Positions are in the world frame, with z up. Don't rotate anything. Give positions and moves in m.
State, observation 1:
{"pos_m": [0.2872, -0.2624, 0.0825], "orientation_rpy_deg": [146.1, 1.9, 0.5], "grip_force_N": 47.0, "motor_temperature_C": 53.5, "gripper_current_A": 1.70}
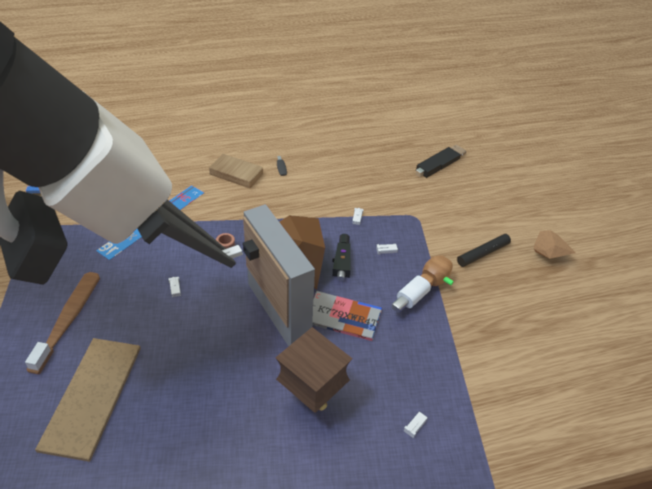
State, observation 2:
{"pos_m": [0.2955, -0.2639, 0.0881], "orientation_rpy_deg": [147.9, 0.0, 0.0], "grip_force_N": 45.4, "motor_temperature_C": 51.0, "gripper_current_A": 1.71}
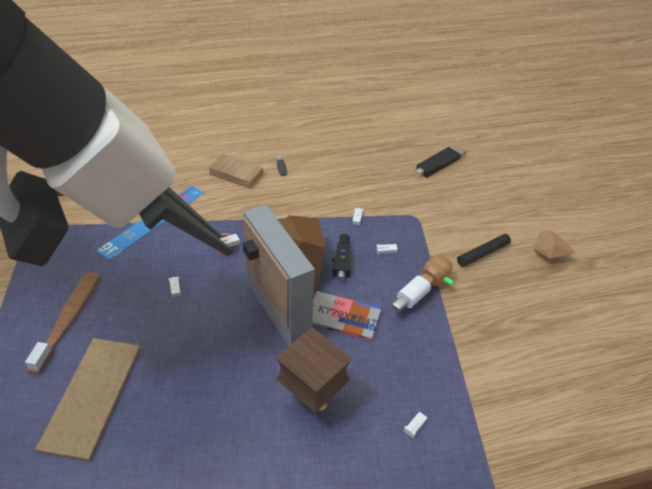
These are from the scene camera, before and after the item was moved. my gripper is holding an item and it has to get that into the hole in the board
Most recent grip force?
45.4 N
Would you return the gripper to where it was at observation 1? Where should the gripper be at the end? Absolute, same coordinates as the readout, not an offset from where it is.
[0.2872, -0.2624, 0.0825]
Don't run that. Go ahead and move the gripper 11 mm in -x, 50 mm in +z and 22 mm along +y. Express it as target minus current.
[-0.0110, 0.0220, 0.0500]
